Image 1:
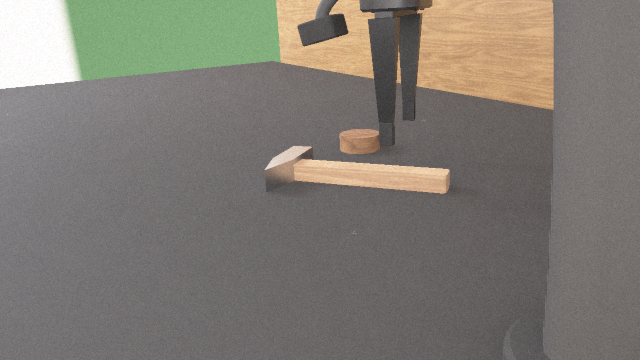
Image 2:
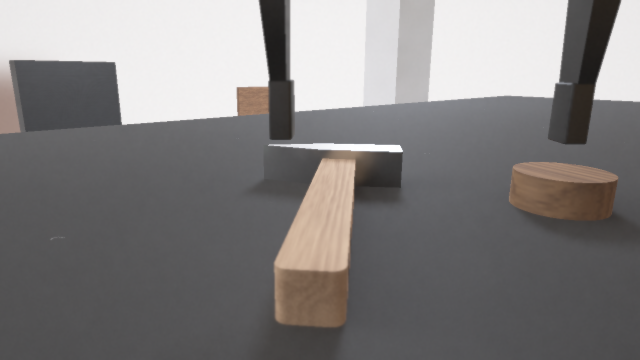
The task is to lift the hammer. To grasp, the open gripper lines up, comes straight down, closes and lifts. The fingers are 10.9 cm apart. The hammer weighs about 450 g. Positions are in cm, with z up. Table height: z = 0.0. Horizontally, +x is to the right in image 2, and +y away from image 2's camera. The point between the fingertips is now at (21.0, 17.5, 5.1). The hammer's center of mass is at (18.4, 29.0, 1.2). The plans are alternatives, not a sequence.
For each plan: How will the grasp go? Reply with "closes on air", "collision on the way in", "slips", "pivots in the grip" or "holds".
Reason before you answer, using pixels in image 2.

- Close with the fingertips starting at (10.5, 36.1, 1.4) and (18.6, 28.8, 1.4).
Open fingertips: (248, 146) and (346, 165)
Their height above the table: 1.4 cm
Way in: a finger hits the hammer at (362, 151).
Answer: collision on the way in

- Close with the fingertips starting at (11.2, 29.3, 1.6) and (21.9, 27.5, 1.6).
Open fingertips: (241, 160) and (397, 167)
Their height above the table: 1.6 cm
Way in: clear.
The fingers overlap it by 0.9 cm from their tips.
Width at the pads: 2.3 cm
Once gripped, the pads press on it head-on.
Weight: about 450 g
Center of mass: (343, 167), 0.9 cm horizontally from the middle of where it's gripped
The pads can hold that.
Answer: holds
